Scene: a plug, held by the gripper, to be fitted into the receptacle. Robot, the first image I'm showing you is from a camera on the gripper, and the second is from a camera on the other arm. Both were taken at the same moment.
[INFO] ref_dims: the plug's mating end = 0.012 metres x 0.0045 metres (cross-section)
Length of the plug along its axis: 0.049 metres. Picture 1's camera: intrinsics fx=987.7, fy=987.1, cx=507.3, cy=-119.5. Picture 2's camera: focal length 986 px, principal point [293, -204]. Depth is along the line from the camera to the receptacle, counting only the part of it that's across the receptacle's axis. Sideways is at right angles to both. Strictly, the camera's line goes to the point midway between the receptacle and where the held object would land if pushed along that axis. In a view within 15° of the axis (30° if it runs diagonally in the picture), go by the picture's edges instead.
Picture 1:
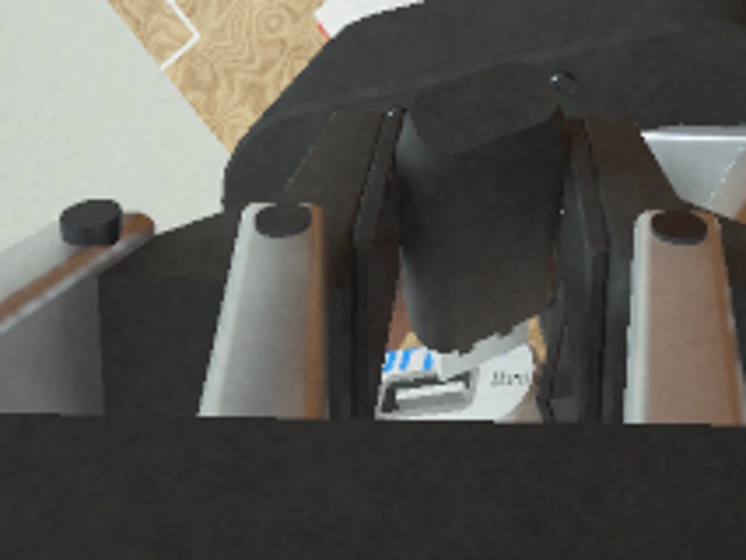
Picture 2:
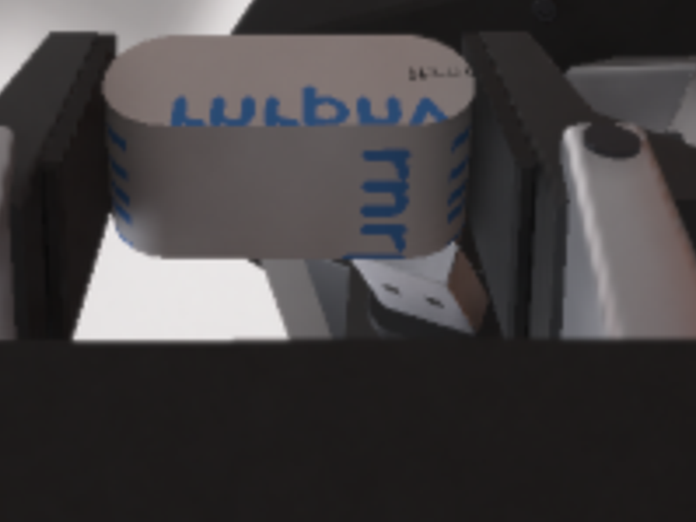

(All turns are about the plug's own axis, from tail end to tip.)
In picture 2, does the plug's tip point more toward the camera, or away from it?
toward

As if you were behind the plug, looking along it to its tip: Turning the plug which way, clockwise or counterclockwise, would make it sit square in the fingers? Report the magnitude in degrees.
25 degrees clockwise

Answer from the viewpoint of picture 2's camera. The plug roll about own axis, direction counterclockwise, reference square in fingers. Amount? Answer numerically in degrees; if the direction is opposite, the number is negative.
-25

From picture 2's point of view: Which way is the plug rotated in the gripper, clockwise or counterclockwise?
clockwise
